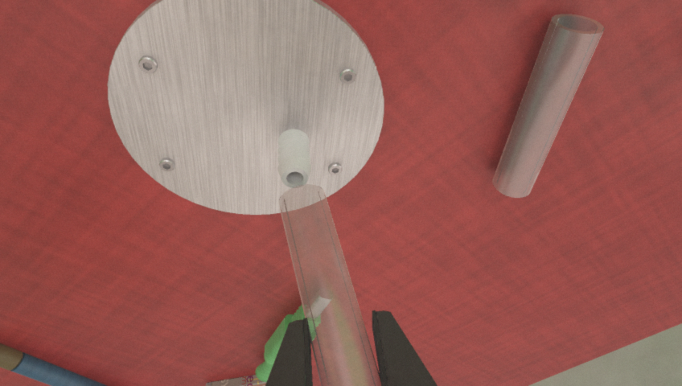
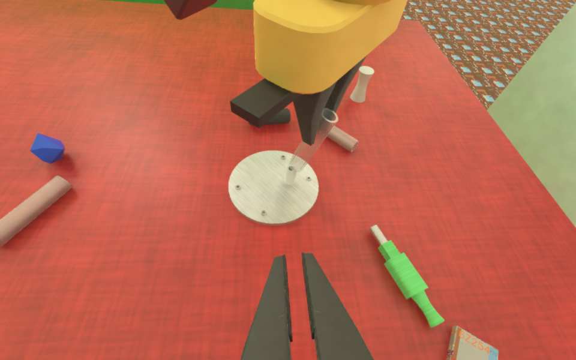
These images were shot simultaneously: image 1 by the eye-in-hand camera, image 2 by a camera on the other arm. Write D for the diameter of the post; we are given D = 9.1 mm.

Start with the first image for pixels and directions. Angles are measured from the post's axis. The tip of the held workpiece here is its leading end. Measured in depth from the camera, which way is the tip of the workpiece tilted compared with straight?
Toward the camera

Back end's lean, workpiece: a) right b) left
a

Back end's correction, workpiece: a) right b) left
b

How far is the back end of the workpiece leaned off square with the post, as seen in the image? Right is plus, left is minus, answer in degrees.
10°

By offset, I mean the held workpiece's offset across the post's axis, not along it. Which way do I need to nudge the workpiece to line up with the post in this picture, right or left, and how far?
Left, 2 mm

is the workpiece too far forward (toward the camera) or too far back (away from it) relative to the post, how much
too far back, 3 mm

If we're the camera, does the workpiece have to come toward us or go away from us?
toward us
